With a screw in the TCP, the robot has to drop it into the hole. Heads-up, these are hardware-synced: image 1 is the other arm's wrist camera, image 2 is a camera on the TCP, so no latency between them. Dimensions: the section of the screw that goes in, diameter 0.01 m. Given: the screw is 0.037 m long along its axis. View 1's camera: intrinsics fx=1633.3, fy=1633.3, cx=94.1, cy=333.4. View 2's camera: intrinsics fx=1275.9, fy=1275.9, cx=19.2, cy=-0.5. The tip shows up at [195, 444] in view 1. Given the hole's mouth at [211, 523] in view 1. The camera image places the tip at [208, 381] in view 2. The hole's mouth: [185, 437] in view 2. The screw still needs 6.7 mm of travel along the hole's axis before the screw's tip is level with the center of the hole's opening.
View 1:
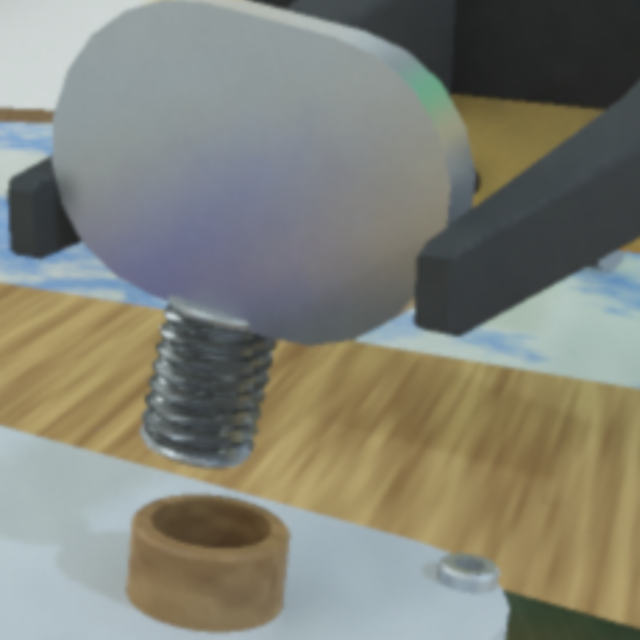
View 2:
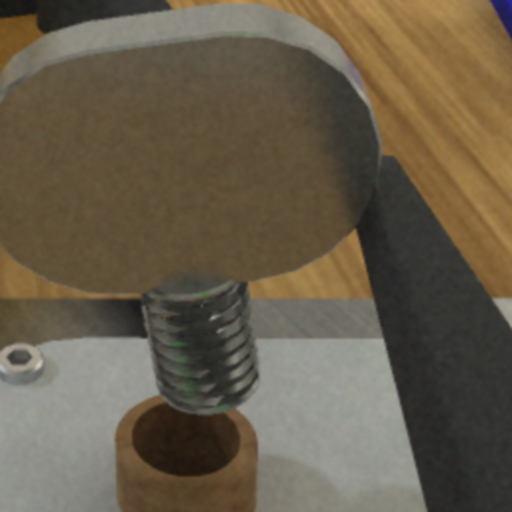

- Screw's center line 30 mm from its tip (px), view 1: [268, 102]
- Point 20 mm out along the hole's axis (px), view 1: [231, 298]
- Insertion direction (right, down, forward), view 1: [-0.06, 0.95, 0.29]
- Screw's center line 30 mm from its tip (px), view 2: [163, 99]
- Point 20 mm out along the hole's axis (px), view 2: [184, 262]
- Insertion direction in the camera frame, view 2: [0.06, 0.92, 0.39]
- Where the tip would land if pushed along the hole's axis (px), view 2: [208, 437]
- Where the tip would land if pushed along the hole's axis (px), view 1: [188, 516]

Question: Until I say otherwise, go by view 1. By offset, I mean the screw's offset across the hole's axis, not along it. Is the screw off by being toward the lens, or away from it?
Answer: Away from the lens, 1 mm.

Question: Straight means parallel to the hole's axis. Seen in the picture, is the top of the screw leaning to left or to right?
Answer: right

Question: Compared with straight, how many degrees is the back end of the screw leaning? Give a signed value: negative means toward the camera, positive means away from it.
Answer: -3°

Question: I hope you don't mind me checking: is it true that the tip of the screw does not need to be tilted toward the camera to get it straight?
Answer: No

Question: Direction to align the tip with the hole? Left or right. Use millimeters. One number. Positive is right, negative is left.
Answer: +2

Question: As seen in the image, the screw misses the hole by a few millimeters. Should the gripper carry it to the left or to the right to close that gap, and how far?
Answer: To the right, 2 mm

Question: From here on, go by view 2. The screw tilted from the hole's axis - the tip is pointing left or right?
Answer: Right

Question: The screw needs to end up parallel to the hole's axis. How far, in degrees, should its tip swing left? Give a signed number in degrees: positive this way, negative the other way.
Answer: +7
